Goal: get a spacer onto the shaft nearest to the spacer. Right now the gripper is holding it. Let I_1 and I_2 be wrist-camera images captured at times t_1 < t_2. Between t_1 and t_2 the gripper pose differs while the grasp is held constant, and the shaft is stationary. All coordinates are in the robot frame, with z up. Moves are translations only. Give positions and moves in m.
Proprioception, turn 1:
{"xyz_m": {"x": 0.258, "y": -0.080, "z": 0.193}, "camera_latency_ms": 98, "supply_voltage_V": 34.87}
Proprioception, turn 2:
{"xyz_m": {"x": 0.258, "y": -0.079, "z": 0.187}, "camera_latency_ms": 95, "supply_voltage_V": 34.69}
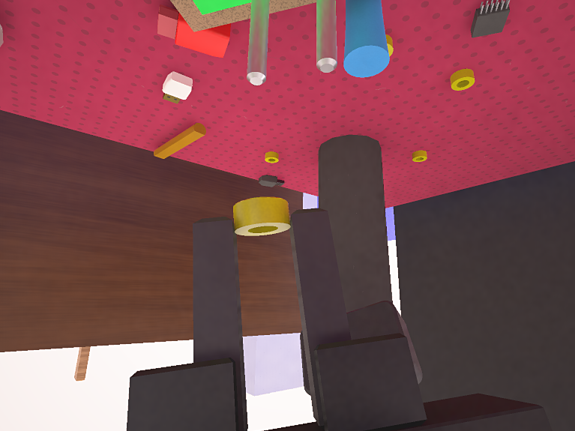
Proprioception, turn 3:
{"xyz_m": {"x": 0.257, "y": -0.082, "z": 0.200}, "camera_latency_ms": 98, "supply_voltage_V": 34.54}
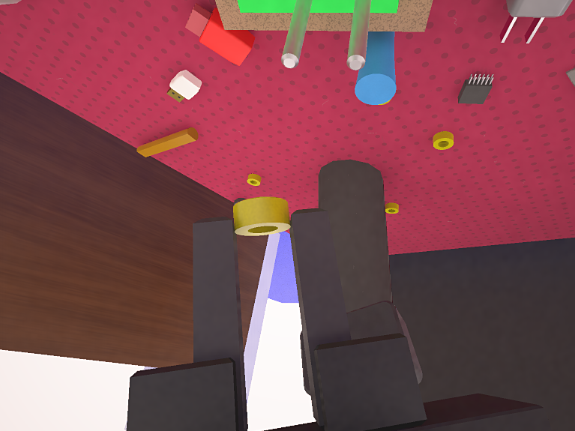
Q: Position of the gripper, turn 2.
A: {"x": 0.258, "y": -0.079, "z": 0.187}
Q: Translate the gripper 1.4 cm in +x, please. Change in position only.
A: {"x": 0.014, "y": 0.000, "z": 0.000}
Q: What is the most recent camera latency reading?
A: 98 ms
